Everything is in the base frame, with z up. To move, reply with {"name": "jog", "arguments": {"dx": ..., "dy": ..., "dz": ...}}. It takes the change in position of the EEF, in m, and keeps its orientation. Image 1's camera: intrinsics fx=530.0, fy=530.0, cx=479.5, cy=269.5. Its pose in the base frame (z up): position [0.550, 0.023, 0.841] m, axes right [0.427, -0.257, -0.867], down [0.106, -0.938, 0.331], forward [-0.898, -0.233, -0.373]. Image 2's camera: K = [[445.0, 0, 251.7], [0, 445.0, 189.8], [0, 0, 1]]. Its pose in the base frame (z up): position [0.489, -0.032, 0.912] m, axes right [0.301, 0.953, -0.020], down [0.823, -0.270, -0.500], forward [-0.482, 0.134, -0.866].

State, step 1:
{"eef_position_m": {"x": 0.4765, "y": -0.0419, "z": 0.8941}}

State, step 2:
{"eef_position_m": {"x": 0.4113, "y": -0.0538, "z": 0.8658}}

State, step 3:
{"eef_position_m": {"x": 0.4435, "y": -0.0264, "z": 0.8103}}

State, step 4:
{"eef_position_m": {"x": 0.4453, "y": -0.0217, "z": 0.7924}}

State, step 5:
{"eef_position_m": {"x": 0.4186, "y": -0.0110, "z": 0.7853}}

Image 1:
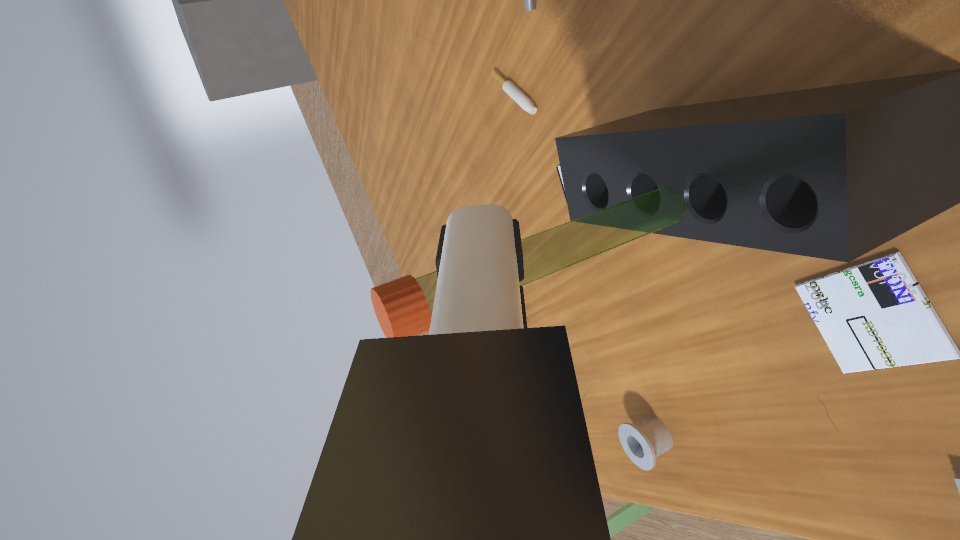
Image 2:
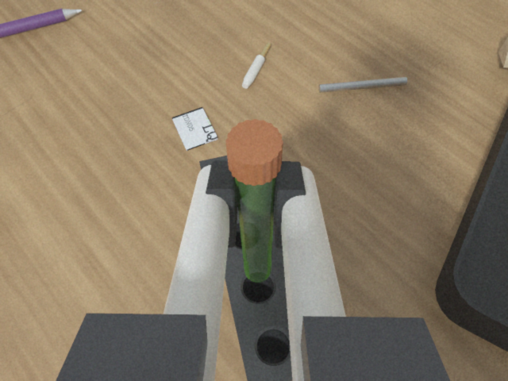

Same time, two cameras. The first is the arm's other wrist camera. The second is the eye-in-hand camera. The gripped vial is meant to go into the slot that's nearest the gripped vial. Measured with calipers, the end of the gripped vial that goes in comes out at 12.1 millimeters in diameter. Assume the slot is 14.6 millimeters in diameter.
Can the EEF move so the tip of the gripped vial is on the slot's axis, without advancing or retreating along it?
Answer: {"name": "jog", "arguments": {"dx": 0.0041, "dy": -0.0011, "dz": 0.0000}}

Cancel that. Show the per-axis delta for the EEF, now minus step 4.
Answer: {"x": -0.0267, "y": 0.0107, "z": -0.0071}

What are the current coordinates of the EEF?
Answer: {"x": 0.4186, "y": -0.0110, "z": 0.7853}
